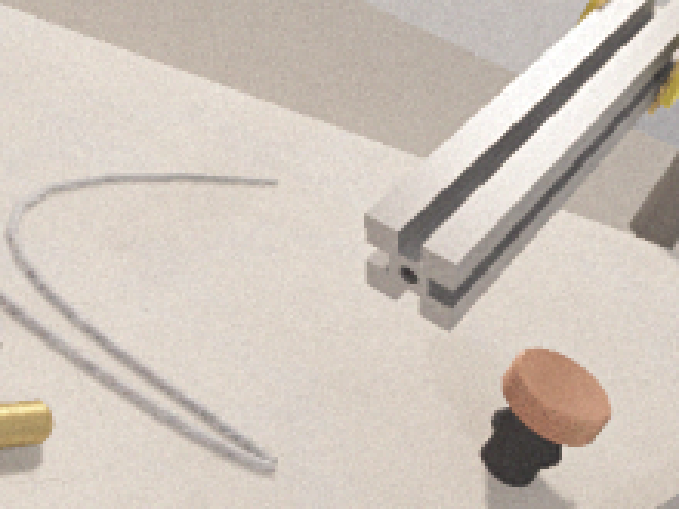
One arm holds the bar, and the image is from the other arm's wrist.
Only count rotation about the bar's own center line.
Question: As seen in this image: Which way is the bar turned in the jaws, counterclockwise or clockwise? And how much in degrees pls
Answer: 11° counterclockwise
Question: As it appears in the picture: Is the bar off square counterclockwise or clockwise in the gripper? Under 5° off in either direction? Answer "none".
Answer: Counterclockwise
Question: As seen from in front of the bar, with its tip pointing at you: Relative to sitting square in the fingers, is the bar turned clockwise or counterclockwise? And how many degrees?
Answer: 11° counterclockwise
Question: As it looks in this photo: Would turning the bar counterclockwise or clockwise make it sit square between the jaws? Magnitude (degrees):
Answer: 11° clockwise
